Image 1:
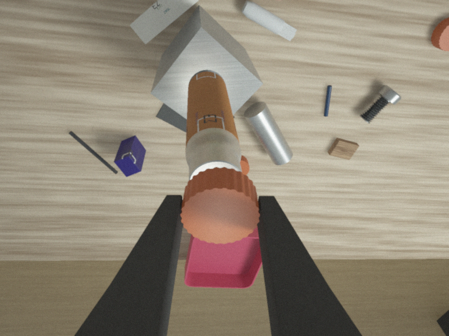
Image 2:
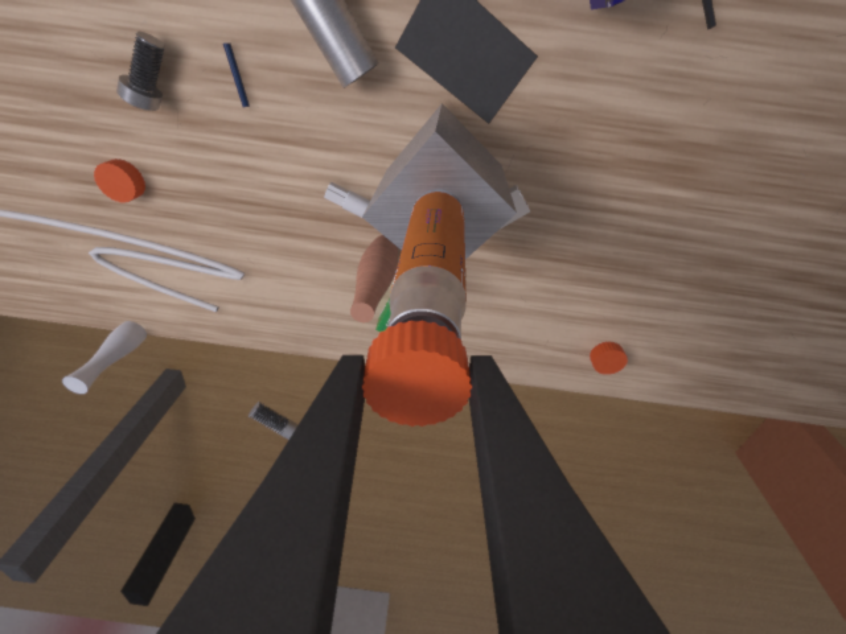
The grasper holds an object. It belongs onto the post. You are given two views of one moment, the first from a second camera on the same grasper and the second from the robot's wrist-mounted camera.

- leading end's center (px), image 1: (220, 196)
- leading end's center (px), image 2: (417, 360)
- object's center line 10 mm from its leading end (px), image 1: (220, 212)
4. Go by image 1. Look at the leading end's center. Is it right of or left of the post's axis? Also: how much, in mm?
right, 1.2 mm
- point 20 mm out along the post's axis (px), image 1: (219, 215)
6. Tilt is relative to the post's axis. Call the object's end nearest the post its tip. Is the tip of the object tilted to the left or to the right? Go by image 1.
The tip is tilted to the right.
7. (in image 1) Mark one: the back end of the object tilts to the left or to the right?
left
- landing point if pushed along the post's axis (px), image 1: (218, 182)
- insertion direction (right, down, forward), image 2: [0.07, -0.58, 0.81]
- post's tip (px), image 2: (423, 341)
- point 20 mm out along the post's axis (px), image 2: (418, 384)
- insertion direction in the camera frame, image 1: [-0.08, -0.60, 0.79]
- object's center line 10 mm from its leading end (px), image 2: (417, 383)
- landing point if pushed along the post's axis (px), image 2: (419, 341)
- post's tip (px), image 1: (216, 183)
